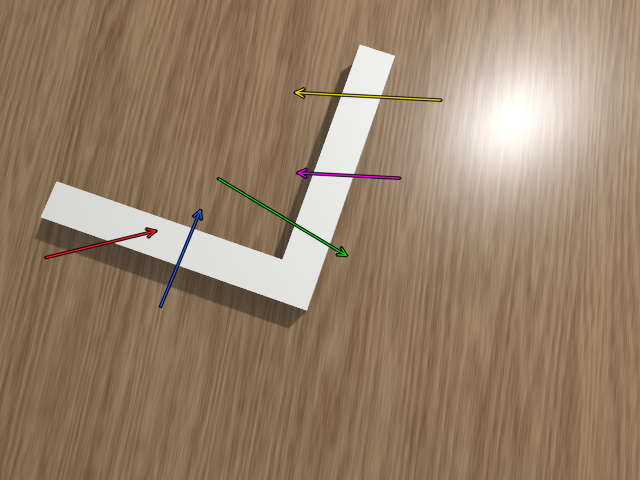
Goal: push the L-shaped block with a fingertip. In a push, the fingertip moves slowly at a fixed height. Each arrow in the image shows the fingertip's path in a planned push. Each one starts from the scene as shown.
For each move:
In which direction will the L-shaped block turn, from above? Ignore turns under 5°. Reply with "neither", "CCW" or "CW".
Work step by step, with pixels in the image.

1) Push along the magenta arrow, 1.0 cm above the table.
Center of mass: (257, 205)
Path: (399, 178) to (298, 172)
Looking along the push, its line passes 1.5 cm right of the center of mass.
Pushing on the right turns it counterclockwise.
Answer: CCW

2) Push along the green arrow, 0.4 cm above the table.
Center of mass: (257, 205)
Path: (218, 178) to (346, 255)
Looking along the push, its line passes 0.2 cm left of the center of mass.
That leaves almost no lever to turn it.
Answer: neither
